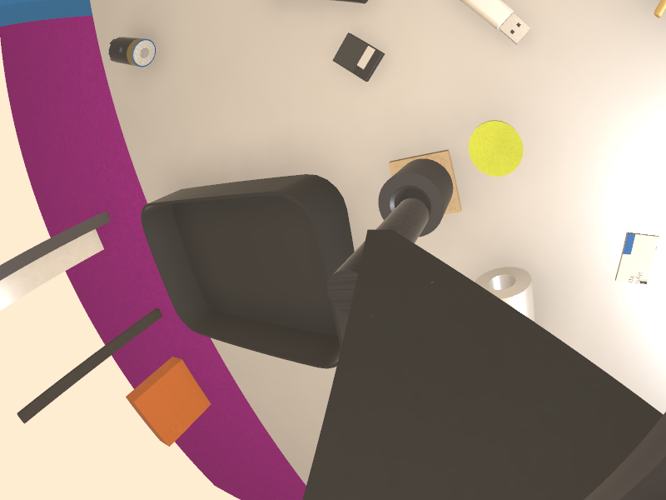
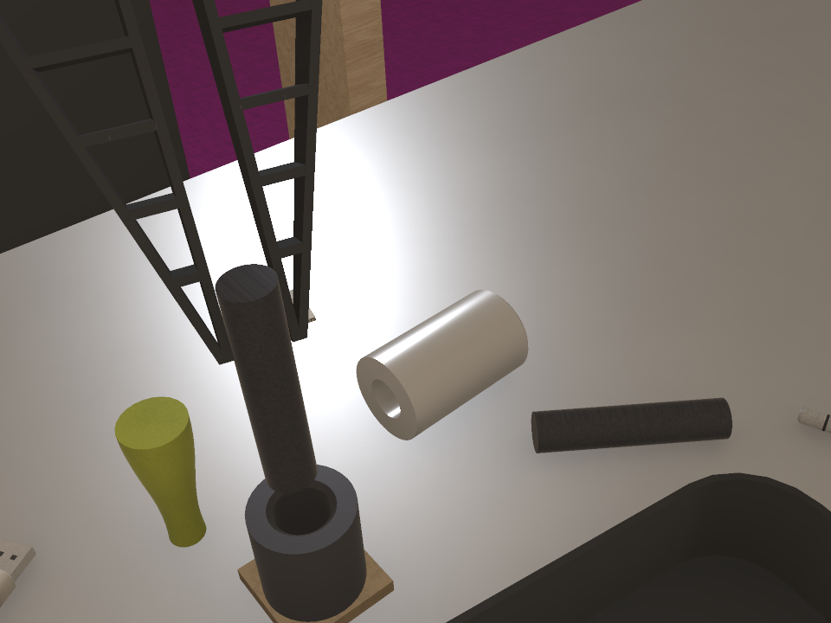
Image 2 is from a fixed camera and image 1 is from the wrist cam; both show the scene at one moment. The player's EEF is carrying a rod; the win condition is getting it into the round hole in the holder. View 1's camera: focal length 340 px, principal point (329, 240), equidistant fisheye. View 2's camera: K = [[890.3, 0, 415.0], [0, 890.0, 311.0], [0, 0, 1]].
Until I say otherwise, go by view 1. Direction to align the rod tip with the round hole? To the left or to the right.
Left
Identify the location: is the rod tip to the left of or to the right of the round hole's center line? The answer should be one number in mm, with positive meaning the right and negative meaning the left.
4
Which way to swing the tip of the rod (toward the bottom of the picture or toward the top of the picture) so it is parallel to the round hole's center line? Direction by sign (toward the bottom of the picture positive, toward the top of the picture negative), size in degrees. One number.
-1
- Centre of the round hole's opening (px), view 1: (410, 206)
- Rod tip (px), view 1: (412, 214)
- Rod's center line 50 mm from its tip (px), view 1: (375, 262)
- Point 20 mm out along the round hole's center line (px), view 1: (399, 220)
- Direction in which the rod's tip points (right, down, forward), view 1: [0.45, -0.39, 0.80]
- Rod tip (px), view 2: (291, 472)
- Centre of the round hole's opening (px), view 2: (301, 506)
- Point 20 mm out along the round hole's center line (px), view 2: (292, 461)
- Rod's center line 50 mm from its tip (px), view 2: (261, 345)
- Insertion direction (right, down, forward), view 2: [0.04, 0.78, 0.63]
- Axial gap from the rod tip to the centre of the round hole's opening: 11 mm
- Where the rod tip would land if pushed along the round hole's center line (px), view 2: (296, 497)
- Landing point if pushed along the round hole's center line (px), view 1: (418, 206)
